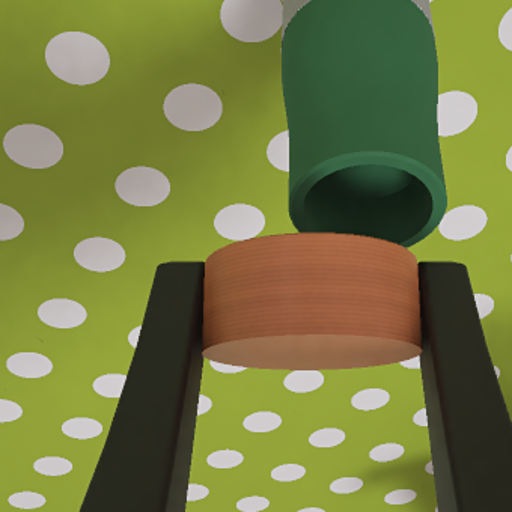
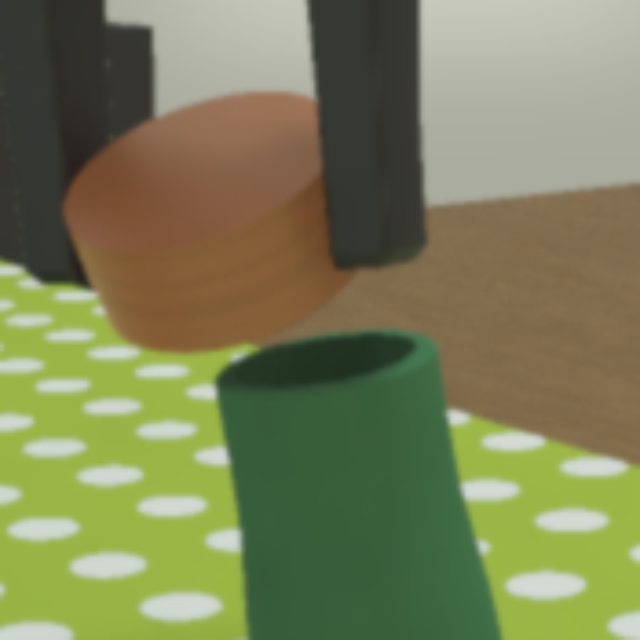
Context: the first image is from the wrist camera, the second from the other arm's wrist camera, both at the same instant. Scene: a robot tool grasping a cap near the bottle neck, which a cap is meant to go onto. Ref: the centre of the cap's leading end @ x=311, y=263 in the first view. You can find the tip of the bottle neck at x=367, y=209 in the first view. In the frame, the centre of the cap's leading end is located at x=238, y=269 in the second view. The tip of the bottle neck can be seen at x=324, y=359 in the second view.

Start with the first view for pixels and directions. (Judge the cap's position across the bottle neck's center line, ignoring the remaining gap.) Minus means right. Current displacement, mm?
8.2 mm

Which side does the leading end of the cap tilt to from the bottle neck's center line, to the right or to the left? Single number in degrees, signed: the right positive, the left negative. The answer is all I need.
0

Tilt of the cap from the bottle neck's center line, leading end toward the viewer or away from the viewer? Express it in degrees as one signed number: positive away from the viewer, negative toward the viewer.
-22

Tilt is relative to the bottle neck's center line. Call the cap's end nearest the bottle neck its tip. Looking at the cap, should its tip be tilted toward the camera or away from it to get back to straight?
away
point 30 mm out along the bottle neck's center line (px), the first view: x=378, y=396
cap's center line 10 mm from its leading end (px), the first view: x=312, y=336
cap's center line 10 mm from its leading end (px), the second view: x=207, y=187
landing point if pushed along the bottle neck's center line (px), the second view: x=254, y=361
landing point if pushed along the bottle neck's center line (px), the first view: x=311, y=209

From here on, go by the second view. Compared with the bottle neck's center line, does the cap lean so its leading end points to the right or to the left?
right
